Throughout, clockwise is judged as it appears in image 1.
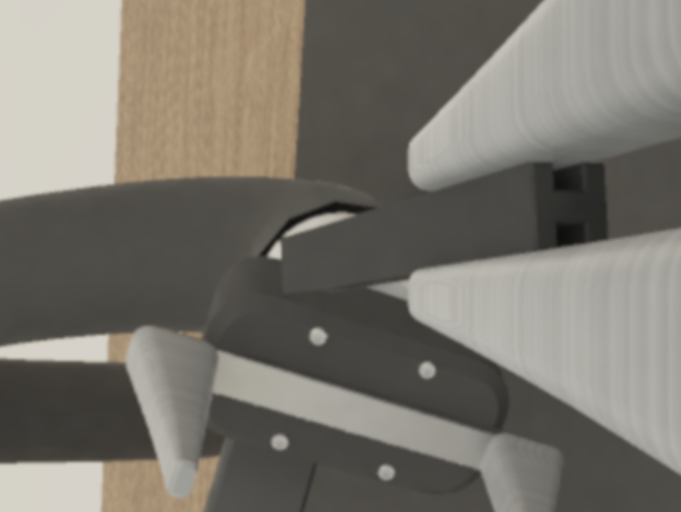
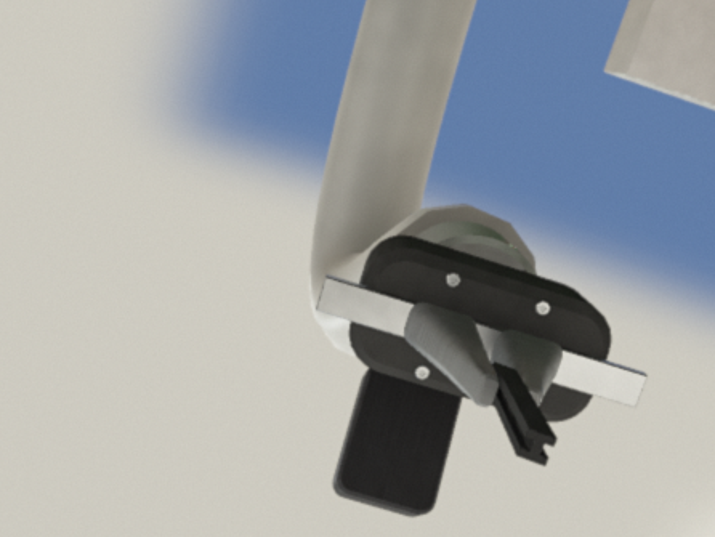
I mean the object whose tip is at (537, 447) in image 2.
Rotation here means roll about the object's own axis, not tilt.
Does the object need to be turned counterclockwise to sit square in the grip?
no
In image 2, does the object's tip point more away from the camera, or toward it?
toward
